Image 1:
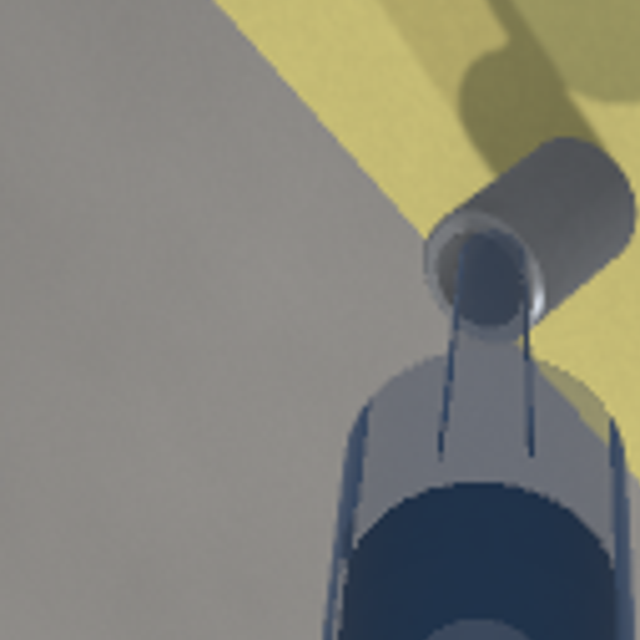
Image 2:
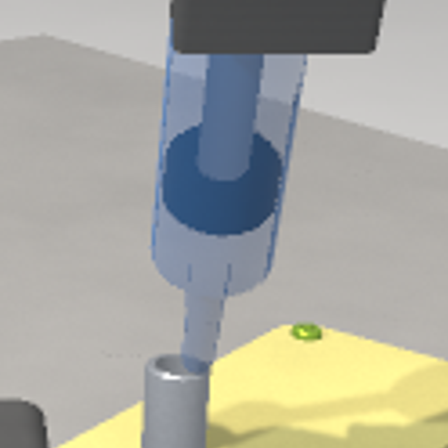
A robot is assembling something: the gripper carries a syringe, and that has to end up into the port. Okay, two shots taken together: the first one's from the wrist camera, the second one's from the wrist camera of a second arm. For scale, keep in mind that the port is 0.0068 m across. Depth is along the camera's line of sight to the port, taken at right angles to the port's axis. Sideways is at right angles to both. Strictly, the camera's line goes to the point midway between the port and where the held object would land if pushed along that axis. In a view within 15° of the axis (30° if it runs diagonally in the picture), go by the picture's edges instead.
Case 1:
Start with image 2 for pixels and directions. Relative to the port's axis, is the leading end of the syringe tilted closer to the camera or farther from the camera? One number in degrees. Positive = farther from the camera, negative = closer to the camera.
29
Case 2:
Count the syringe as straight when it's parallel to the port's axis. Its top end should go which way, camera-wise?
Away from the camera.
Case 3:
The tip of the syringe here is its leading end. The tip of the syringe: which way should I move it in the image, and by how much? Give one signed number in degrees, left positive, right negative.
-2°
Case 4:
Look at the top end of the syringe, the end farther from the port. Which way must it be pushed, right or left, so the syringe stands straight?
Left
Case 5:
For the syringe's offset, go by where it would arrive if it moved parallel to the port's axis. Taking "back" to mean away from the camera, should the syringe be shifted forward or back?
back
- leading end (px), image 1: (492, 260)
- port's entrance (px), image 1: (479, 280)
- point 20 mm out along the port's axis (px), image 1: (311, 413)
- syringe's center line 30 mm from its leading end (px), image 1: (483, 531)
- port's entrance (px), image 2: (178, 364)
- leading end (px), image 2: (197, 361)
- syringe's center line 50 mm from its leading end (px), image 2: (228, 117)
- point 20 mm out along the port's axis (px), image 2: (185, 237)
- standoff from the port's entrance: 1.4 mm
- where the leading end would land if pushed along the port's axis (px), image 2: (197, 370)
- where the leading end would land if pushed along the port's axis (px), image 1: (503, 252)
